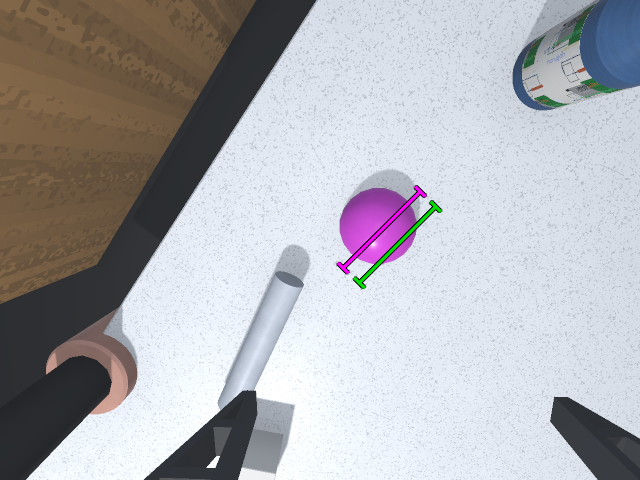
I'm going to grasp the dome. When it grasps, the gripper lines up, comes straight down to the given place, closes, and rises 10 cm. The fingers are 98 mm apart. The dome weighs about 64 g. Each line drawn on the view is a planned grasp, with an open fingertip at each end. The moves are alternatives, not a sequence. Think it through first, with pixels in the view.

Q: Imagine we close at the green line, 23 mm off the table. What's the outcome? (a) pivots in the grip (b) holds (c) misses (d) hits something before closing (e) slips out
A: Open fingertips: [359, 282] and [435, 206]
Way in: clear.
The fingers overlap it by 11 mm from their tips.
They meet a corner or a slope.
That's too steep for friction to hold.
Answer: e

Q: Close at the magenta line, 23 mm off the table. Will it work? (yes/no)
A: Open fingertips: [343, 268] and [420, 191]
Way in: clear.
The fingers overlap it by 15 mm from their tips.
They meet a corner or a slope.
That's too steep for friction to hold.
Answer: no
